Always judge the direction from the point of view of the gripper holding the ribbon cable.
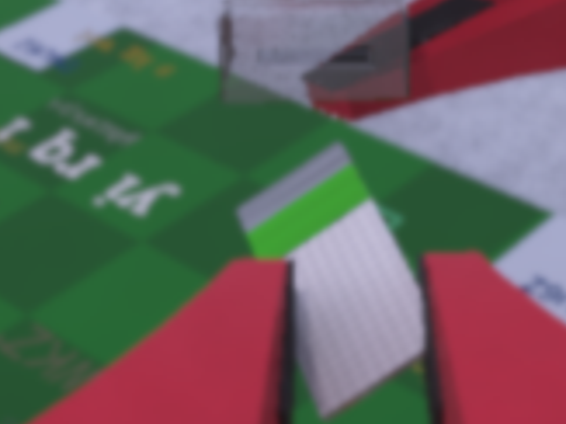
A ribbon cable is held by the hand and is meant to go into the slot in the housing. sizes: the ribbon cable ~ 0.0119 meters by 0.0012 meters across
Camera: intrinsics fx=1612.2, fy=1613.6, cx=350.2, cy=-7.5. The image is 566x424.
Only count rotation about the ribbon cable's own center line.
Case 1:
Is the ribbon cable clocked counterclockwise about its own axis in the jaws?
yes
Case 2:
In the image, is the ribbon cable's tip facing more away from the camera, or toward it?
away
